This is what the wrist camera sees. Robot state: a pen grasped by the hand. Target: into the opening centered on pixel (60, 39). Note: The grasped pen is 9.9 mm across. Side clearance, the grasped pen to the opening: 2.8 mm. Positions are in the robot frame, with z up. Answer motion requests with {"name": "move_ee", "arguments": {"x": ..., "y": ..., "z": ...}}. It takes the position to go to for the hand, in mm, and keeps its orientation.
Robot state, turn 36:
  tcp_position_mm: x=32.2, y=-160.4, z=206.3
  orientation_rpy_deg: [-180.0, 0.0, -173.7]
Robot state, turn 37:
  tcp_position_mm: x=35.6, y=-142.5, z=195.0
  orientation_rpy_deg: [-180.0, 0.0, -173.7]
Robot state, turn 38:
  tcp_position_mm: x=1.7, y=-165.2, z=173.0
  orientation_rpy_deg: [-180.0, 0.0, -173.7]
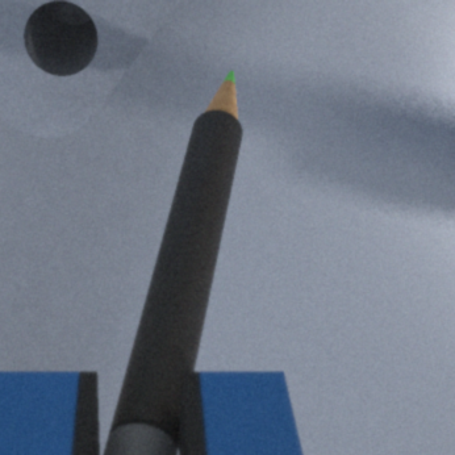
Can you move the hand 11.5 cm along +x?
{"name": "move_ee", "arguments": {"x": 116.7, "y": -165.2, "z": 173.0}}
